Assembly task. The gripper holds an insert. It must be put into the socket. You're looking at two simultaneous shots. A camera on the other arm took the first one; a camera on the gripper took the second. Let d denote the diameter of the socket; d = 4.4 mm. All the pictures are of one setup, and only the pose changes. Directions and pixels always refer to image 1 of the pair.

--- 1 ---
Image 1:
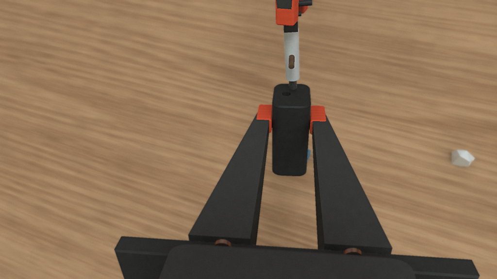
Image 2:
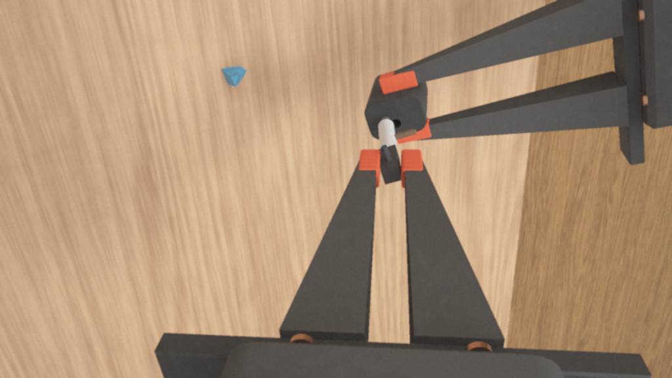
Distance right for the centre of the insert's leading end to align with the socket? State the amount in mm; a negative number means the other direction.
-3.2
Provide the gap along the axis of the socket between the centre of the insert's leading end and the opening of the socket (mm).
1.4 mm

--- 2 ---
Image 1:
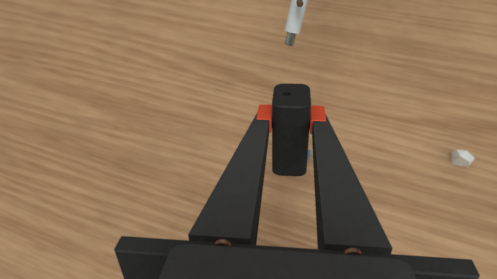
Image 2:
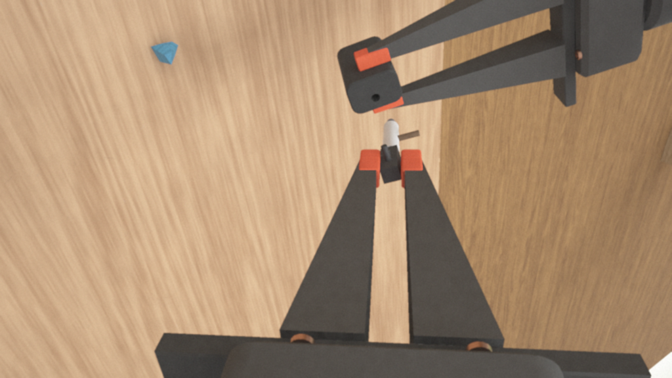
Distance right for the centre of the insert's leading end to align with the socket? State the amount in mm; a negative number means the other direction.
-0.7
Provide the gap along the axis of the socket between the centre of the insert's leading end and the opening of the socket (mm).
25.8 mm

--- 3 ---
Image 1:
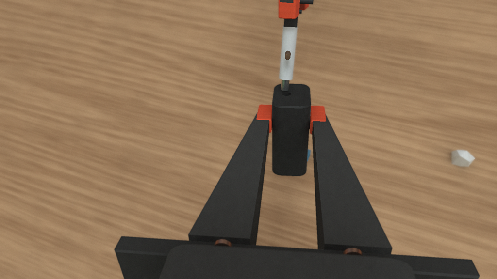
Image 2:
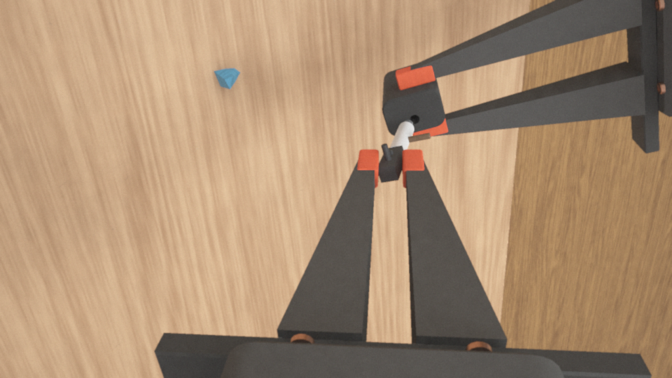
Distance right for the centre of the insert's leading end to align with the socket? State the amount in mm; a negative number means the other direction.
+0.9
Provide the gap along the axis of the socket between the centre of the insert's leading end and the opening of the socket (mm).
0.7 mm
